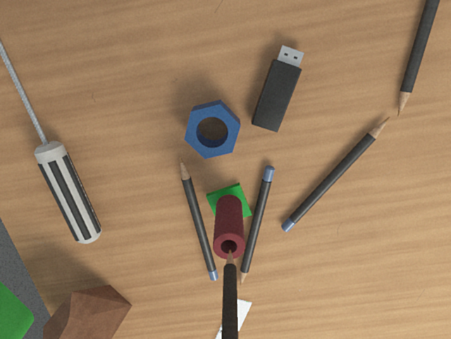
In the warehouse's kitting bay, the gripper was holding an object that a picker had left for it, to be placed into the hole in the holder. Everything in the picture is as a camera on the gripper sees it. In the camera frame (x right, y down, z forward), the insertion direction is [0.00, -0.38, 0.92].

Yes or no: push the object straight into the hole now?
Yes. It's lined up and straight, so guide it straight in.
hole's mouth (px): [228, 246]
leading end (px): [230, 250]
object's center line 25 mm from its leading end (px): [230, 280]
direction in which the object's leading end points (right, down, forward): [0.00, -0.38, 0.93]
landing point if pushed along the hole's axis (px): [230, 246]
